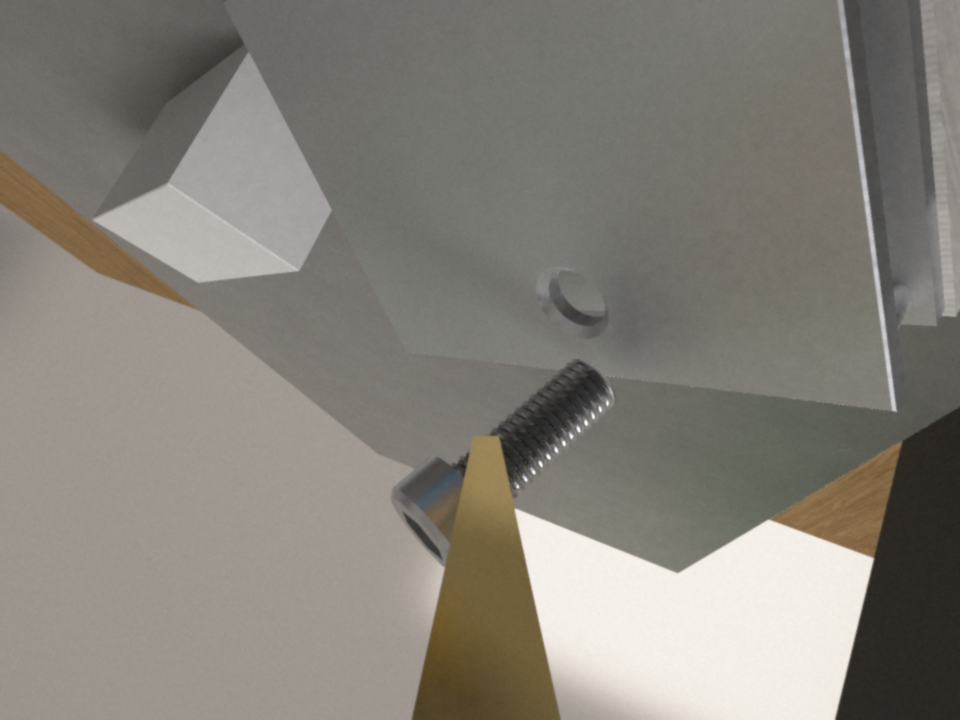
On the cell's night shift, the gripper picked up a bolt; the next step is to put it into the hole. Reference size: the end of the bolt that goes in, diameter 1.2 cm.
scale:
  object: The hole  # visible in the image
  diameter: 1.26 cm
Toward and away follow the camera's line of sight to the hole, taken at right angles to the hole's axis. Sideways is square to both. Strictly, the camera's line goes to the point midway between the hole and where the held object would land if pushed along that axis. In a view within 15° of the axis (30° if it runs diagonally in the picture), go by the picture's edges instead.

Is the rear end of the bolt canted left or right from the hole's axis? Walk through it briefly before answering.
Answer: Tip at [593, 382]
30 mm back along its center line: [475, 488]
If it were straight, that would be at [497, 494]
The difference has a component of 18.4 px left
At about 6.01 px/mm, that's 18.4 / 6.01 = 3.1 mm
Its rear end leans asin(3.1 / 30) = 6° that way, so its tip points right
=> Left

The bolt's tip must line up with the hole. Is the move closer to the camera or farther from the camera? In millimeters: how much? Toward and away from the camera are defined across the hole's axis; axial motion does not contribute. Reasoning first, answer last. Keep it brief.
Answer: Tip at [593, 382], hole at [571, 303]
Gap along the axis ≈ 7.6 mm
Pushed straight in, it lands at [614, 358]
Its miss has a component of 11.9 px farther from the camera
Scale that way ≈ 3.39 px/mm
Offset = 11.9 / 3.39 = 3.5 mm
=> Closer, 3.5 mm

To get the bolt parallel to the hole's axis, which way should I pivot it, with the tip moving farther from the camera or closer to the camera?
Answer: Farther

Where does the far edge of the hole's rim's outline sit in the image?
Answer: [558, 320]

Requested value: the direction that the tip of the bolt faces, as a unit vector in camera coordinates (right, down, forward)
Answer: [0.72, -0.59, 0.35]

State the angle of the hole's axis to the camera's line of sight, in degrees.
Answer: 50°

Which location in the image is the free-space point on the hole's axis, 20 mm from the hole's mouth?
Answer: [509, 367]

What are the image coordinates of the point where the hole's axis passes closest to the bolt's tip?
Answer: [548, 326]

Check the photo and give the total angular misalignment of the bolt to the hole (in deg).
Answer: 12°
